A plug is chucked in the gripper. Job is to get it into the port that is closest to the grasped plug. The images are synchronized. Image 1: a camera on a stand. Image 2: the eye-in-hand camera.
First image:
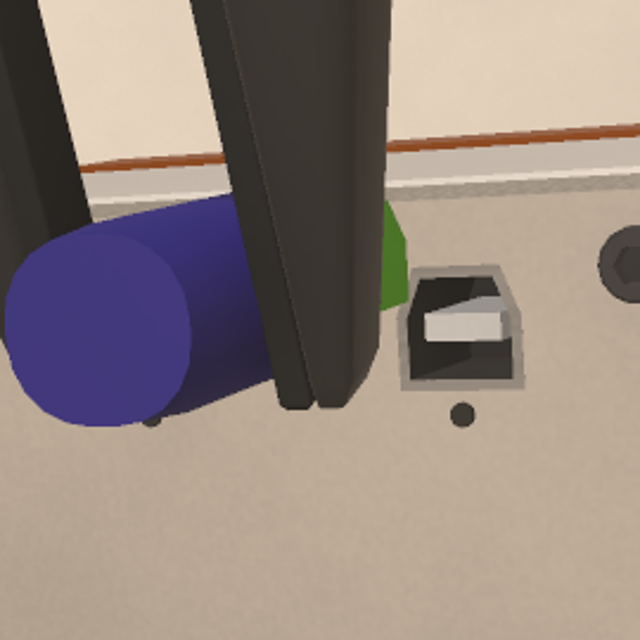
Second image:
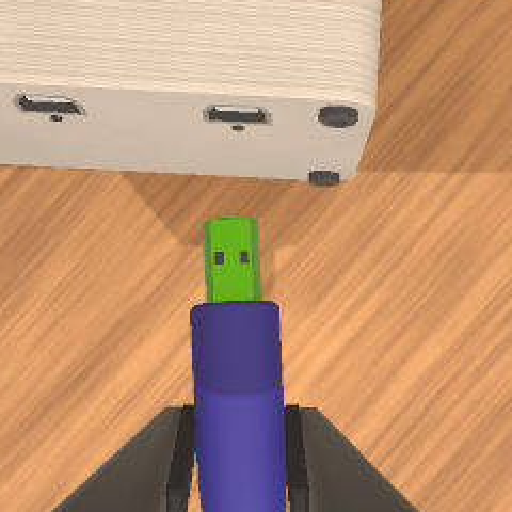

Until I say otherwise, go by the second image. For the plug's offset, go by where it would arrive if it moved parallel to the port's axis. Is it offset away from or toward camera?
Toward

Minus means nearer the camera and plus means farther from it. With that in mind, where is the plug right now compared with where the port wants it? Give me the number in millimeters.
-7.9 mm

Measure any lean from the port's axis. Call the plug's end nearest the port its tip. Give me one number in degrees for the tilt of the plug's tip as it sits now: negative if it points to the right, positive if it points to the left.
+5.8°

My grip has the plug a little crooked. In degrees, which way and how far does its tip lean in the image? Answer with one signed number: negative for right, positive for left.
5.8°

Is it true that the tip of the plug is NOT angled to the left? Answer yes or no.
no
